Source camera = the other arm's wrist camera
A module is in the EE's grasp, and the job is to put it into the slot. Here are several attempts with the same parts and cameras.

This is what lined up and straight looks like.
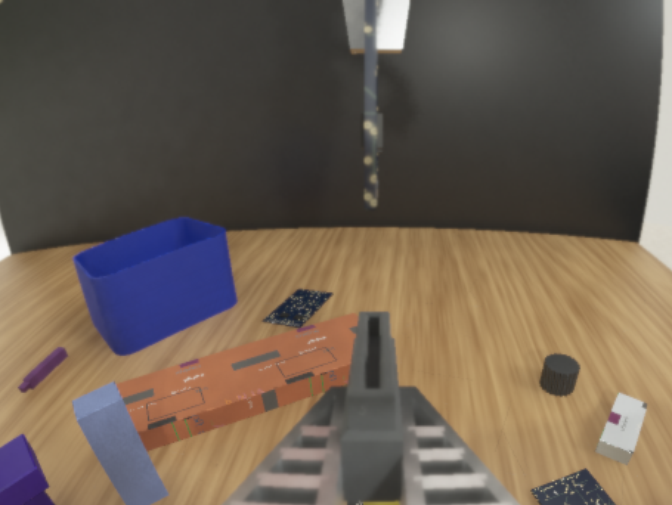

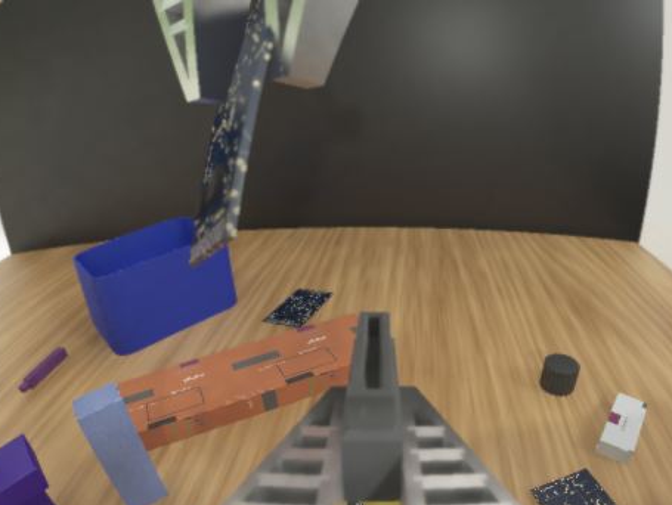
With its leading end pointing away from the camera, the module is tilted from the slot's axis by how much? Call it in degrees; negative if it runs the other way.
-21

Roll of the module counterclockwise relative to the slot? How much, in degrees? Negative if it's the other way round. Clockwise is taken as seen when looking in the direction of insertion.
33

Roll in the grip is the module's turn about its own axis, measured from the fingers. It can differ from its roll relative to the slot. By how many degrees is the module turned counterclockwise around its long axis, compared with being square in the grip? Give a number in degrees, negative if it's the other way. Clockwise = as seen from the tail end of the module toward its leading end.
-33
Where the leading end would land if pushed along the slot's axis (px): (219, 354)
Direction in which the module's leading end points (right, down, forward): [-0.08, 1.00, 0.00]

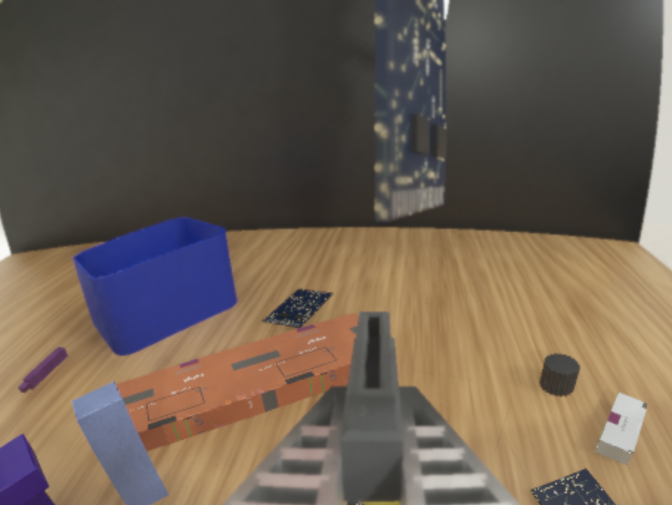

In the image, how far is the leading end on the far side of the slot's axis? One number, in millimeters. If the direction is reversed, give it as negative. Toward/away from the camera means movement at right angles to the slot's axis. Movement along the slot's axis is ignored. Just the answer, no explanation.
-8.0

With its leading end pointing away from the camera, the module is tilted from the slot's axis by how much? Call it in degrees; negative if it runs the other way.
0

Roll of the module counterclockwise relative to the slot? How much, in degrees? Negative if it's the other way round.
-20
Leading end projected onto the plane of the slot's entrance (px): (413, 359)
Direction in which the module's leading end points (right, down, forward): [0.00, 0.93, 0.38]

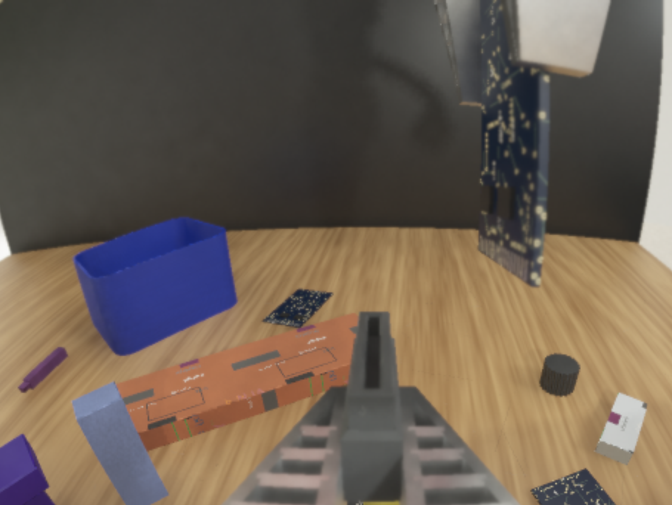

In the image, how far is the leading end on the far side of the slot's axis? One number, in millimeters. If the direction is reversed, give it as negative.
4.2

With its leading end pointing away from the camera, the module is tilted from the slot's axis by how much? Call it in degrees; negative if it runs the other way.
-1

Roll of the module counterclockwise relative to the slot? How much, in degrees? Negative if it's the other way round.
1

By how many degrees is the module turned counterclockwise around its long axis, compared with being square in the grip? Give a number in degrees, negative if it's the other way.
0
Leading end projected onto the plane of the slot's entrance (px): (495, 342)
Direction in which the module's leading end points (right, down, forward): [0.00, 0.93, 0.36]

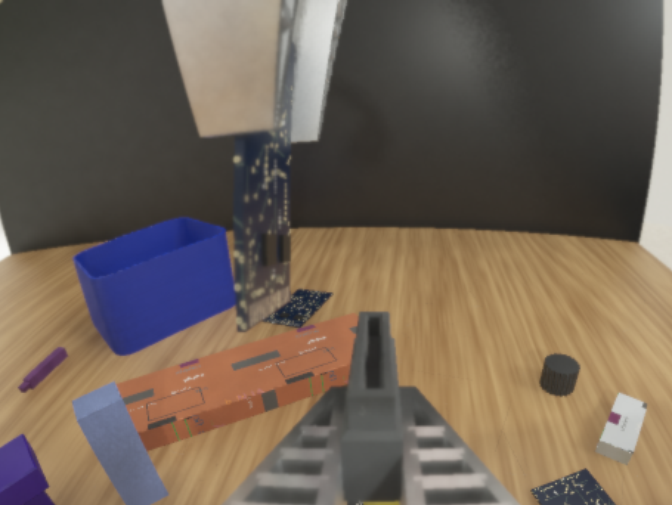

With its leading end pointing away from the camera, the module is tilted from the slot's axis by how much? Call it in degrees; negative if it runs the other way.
-9

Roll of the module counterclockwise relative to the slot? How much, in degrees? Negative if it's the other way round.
0

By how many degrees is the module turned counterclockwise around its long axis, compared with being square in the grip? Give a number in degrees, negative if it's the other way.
0
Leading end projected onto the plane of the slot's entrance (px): (272, 346)
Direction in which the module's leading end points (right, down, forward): [-0.01, 0.97, 0.22]

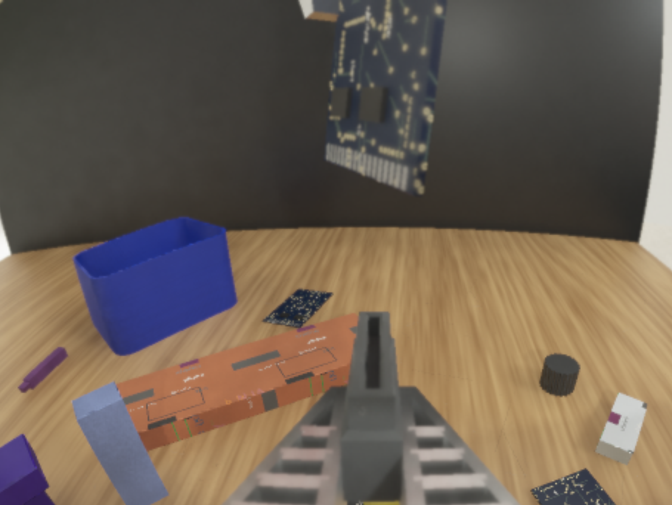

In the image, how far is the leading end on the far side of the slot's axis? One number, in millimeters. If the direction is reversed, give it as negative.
-3.1

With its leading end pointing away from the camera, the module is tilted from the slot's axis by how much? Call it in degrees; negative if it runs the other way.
9

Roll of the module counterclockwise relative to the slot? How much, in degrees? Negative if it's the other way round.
28
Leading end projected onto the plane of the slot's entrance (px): (365, 349)
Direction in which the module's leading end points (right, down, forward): [-0.10, 0.86, 0.51]

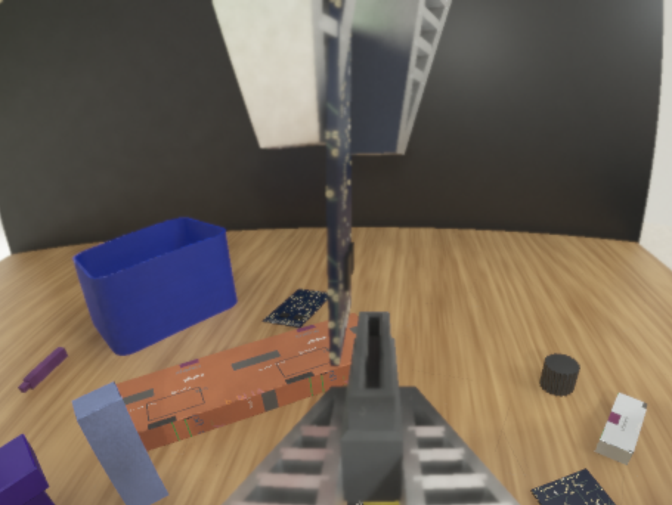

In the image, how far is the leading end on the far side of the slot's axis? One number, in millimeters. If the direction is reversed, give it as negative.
-0.1

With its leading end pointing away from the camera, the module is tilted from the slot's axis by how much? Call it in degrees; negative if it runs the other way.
-1

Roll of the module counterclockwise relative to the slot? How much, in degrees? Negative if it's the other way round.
0

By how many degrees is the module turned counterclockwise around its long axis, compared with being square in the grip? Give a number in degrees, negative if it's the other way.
27
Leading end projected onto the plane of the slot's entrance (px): (343, 344)
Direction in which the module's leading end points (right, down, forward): [-0.01, 0.93, 0.36]

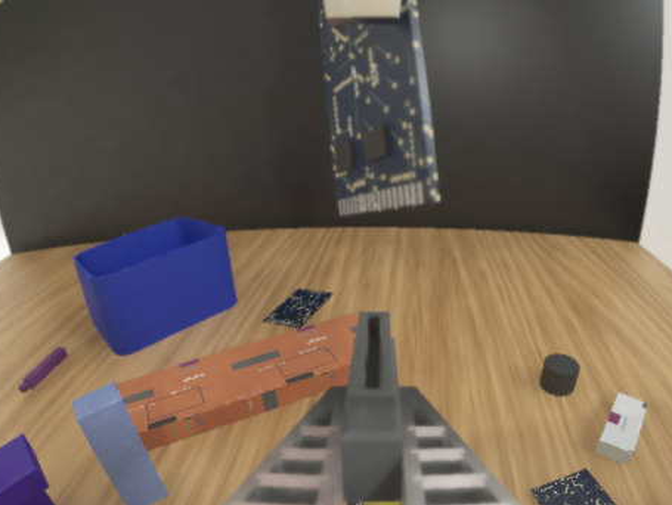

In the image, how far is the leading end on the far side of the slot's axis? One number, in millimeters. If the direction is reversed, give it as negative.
2.7

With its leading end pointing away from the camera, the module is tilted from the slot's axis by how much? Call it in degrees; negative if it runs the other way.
-6

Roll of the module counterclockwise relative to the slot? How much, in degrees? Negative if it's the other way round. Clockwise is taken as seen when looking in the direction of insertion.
30

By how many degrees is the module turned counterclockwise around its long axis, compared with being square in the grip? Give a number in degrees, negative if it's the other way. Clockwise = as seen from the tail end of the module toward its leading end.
30
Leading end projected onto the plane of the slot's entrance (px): (379, 338)
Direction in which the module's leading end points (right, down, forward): [0.10, 0.96, 0.27]
